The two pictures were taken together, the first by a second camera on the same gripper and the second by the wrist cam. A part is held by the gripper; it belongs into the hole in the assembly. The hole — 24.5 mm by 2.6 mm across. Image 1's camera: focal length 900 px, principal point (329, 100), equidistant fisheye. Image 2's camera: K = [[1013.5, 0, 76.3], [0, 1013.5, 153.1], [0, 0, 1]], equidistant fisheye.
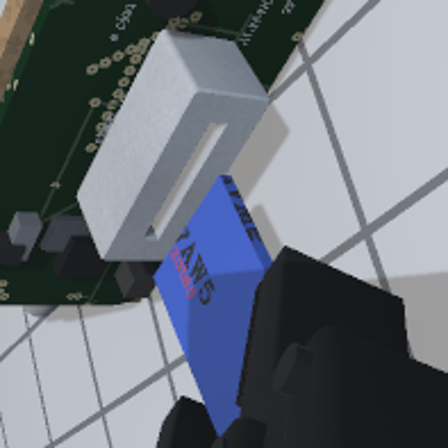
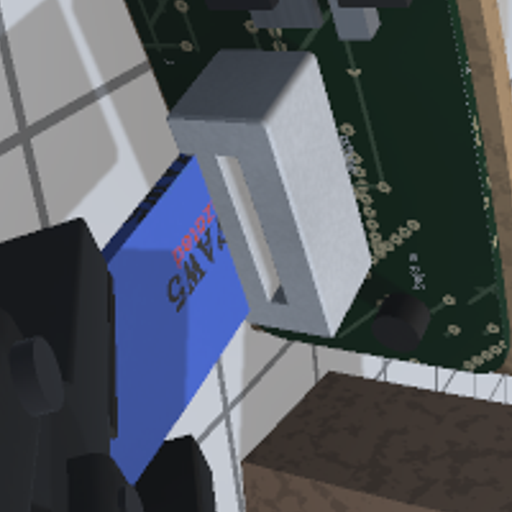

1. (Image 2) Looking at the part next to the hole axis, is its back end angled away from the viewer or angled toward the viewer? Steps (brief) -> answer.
If it were straight, the part would be seen about 54° from end-on
It's seen about 51° from end-on
Its back end leans 54 - 51 = 3° toward the viewer, so its leading end points away from the viewer
Answer: toward
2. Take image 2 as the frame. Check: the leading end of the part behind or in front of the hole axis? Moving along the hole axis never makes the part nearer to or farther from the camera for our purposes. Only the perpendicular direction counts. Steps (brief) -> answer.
Image 2: leading end at (217, 235), hole at (254, 234)
Image 1: leading end at (189, 227), hole at (182, 184)
Let g be the gap along the axis, d the offset away from image 2's camera, and s the offset to the right in image 2
s ≈ -3.7 mm
In image 2 it looks 2.4 mm out along the axis: 0.8 g + 0.6 d + 0.01 s = 2.4
In image 1 it looks -2.0 mm across the axis (right is positive): 0.99 d - 0.13 s = -2.0
Solving: g = 4.9 mm, d = -2.5 mm
Answer: in front
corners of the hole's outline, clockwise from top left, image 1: (210, 123), (225, 125), (158, 238), (144, 238)
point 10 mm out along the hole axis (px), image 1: (207, 233)
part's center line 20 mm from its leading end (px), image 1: (237, 337)
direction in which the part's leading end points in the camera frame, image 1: [-0.41, -0.69, 0.60]
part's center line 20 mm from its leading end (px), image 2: (132, 353)
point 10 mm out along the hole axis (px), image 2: (217, 291)
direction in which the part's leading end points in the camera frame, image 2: [0.54, -0.59, 0.60]
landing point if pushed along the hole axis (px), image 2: (236, 207)
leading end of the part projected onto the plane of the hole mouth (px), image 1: (178, 204)
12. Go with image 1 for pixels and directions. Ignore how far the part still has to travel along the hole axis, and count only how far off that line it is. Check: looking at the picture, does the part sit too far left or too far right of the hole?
Too far left
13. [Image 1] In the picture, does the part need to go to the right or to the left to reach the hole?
It needs to go to the right.
